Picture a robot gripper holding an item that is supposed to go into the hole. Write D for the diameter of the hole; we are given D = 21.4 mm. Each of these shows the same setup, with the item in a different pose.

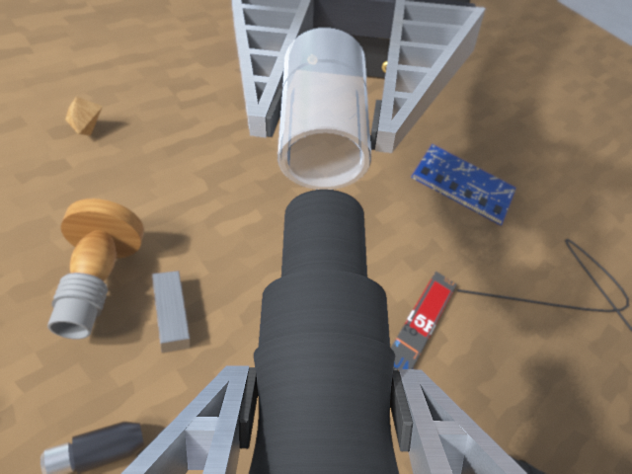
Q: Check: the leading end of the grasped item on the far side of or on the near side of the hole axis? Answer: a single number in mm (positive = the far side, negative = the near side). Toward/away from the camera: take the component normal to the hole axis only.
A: 0.0
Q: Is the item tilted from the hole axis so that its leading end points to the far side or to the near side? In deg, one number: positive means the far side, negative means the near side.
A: 0
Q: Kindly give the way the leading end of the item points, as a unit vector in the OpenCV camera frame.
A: [0.01, -0.84, 0.54]
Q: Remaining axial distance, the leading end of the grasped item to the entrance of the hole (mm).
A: 17.9 mm

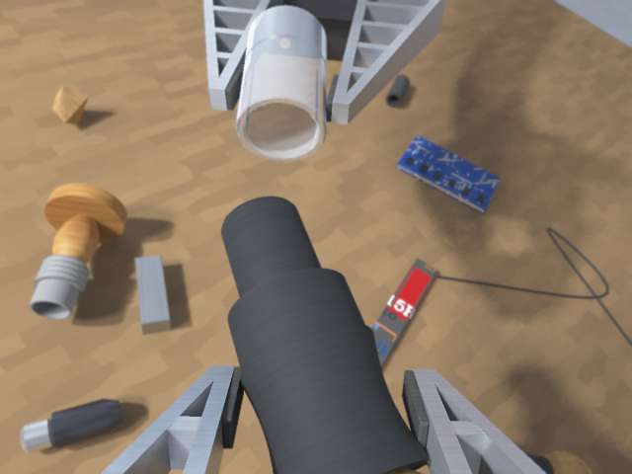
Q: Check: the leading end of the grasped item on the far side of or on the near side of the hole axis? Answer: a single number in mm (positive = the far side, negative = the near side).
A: 1.8
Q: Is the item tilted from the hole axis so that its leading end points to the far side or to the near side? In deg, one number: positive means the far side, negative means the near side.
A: 4
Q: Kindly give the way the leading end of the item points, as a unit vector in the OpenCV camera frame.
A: [-0.33, -0.78, 0.52]
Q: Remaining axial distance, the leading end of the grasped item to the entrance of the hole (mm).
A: 31.4 mm

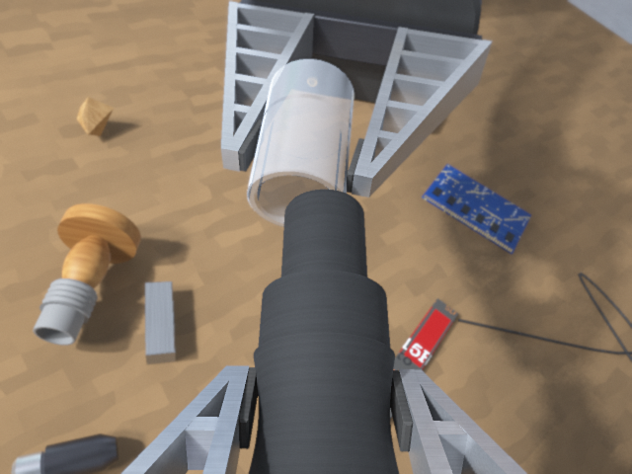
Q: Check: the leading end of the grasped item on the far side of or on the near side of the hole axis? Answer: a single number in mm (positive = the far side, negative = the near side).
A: -1.2
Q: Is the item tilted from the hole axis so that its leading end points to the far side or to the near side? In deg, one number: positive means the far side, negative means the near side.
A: 0
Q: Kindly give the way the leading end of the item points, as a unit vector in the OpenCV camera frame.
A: [0.01, -0.84, 0.54]
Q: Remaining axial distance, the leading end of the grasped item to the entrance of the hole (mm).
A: 2.9 mm

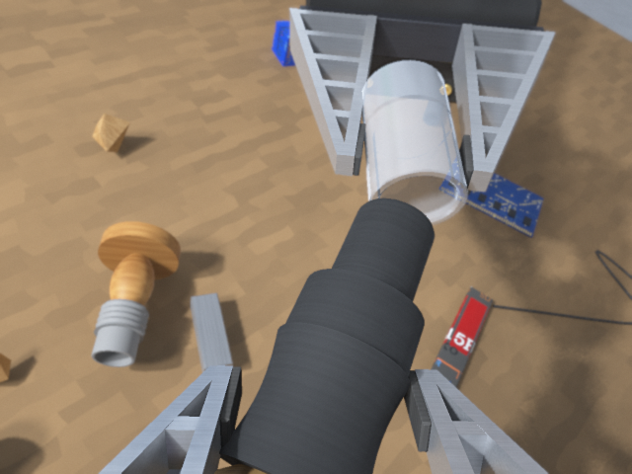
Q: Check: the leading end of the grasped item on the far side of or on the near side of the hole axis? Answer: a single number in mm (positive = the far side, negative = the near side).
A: -3.2
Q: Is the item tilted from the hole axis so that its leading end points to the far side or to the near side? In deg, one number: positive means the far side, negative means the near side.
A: 6
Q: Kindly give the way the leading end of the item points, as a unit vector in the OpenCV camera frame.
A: [0.39, -0.77, 0.50]
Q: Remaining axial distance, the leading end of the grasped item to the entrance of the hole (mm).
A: 8.4 mm

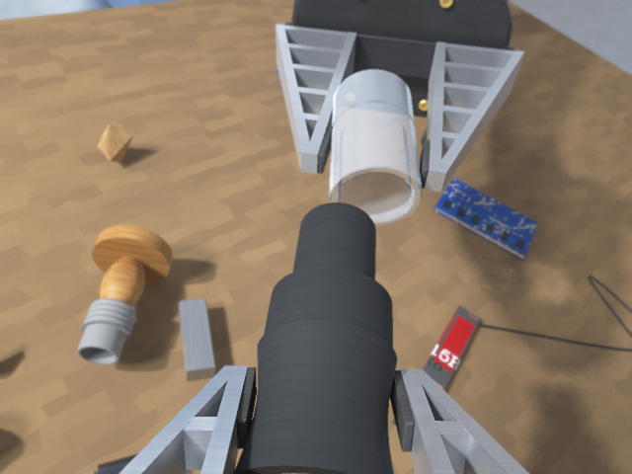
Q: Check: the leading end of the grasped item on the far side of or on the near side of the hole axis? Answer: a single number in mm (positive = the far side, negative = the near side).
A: -0.9
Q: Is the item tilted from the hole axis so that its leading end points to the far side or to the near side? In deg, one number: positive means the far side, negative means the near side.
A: 6
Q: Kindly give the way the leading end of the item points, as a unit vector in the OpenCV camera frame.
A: [0.10, -0.74, 0.67]
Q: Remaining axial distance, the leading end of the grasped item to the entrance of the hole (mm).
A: 11.3 mm

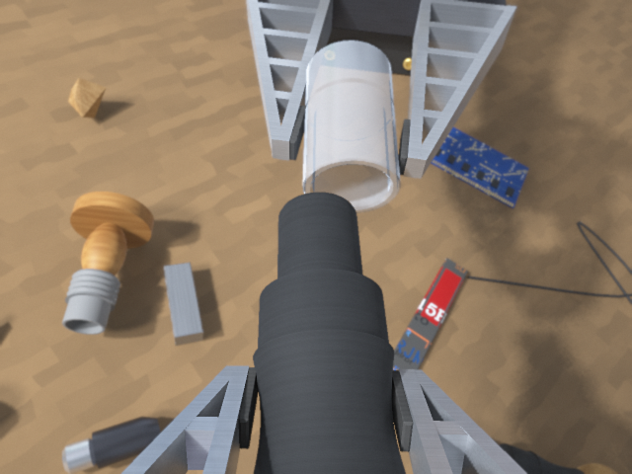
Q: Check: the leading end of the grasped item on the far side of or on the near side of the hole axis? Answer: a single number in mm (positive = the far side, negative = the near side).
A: 0.5
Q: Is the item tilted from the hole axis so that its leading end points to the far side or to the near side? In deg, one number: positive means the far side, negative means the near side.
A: 7
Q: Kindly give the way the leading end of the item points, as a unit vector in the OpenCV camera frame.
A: [-0.03, -0.82, 0.57]
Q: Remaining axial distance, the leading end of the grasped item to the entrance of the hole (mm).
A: 8.2 mm

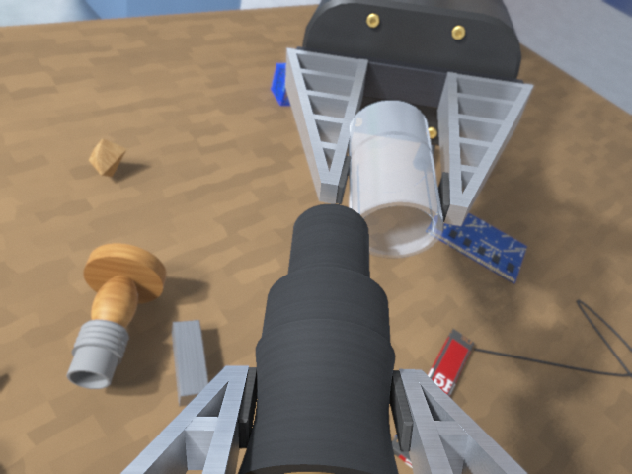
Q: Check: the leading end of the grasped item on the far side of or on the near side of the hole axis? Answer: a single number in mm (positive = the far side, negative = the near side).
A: -5.2
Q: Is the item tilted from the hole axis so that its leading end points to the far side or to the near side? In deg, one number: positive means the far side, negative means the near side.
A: 6
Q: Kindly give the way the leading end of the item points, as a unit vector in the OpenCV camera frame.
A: [0.06, -0.73, 0.68]
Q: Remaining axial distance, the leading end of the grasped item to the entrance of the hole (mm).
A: 2.4 mm

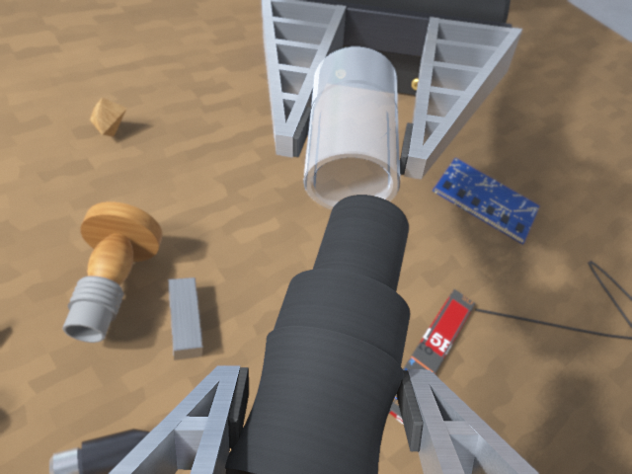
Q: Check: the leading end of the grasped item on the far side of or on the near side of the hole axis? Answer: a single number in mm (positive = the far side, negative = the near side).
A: 0.7
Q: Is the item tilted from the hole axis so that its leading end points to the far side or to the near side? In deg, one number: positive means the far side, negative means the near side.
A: 2
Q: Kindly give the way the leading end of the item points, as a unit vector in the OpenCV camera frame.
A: [0.27, -0.80, 0.54]
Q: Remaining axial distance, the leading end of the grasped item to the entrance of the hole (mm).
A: 10.9 mm
